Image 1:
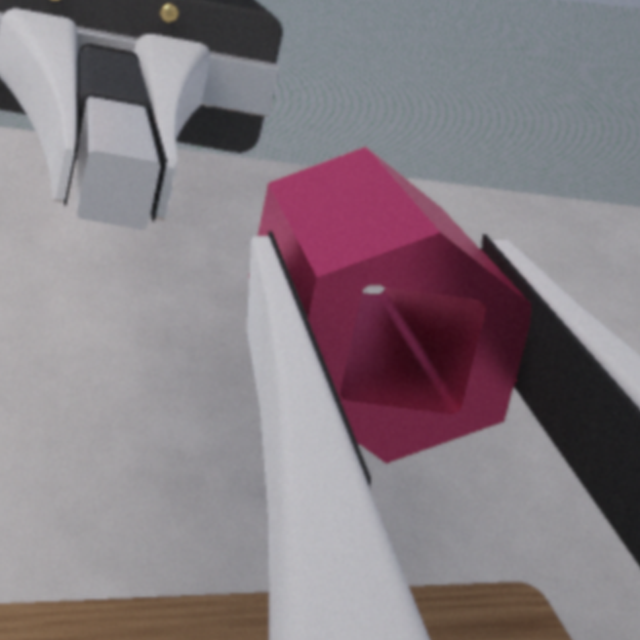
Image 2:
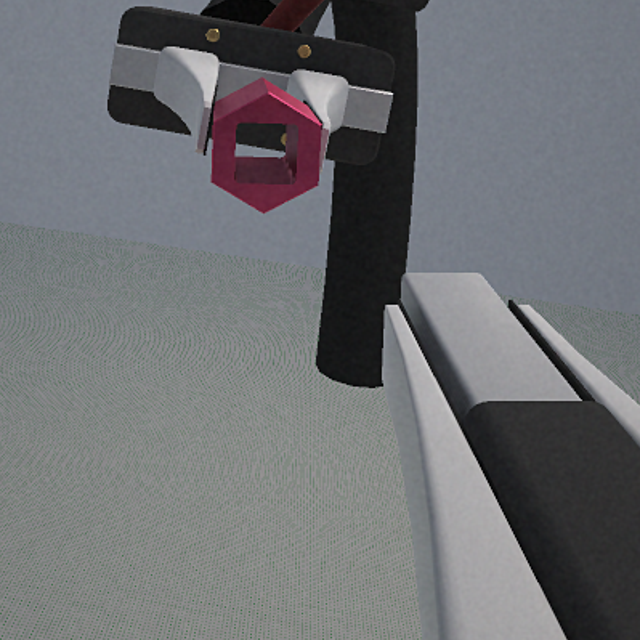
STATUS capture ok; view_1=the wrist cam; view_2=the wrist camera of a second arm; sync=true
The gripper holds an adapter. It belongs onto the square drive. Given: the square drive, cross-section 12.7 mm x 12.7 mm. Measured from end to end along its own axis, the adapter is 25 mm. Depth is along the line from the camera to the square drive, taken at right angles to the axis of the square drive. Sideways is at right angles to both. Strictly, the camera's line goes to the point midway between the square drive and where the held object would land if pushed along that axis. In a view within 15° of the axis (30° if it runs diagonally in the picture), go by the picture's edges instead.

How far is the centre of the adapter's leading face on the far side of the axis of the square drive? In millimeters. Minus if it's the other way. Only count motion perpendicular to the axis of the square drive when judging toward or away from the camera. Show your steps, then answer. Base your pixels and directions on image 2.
Image 2: leading end at [266, 153], square drive at [440, 310]
Image 1: leading end at [344, 241], square drive at [118, 190]
Let g be the gap along the axis, d the offset away from image 2's camera, and s the offset to the right in image 2
s ≈ -17.7 mm
In image 2 it looks 43.3 mm out along the axis: 0.52 g - 0.85 d - 0.12 s = 43.3
In image 1 it looks 9.7 mm out along the axis: 0.35 g + 0.71 d - 0.61 s = 9.7
Solving: g = 42.5 mm, d = -22.5 mm
Answer: -22.5

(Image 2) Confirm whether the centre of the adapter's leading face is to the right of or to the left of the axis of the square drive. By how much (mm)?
17.7 mm left

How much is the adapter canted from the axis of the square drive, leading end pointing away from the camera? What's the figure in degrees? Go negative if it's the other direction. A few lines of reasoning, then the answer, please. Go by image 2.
Leading end at [266, 153]
20 mm back along its center line: [260, 134]
If it were straight, that would be at [261, 131]
The difference has a component of 2.5 px further from the camera
At about 4.09 px/mm, that's 2.5 / 4.09 = 0.6 mm
Its tail end leans asin(0.6 / 20) = 2° that way, so its leading end points nearer to the camera
Answer: -2

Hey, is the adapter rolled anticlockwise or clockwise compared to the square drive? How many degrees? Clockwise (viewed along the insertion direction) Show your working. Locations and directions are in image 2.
Across its leading end, its midline runs from [212, 152] to [320, 155]
Matched to the square drive, that would run from [212, 154] to [320, 153]
So it's rolled about 2° anticlockwise
Answer: 2° anticlockwise
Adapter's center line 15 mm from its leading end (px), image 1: [381, 301]
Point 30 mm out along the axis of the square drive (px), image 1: [126, 266]
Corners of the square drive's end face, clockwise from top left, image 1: [89, 149], [160, 162], [146, 230], [75, 218]
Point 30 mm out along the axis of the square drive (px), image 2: [396, 238]
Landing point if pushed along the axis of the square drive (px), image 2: [280, 227]
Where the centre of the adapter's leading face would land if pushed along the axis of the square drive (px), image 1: [275, 141]
